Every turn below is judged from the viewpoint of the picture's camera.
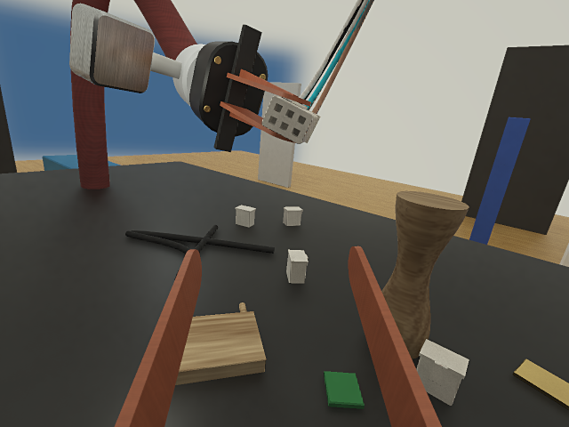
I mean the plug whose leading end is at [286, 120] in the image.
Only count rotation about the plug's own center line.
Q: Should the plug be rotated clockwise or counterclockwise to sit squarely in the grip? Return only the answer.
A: counterclockwise
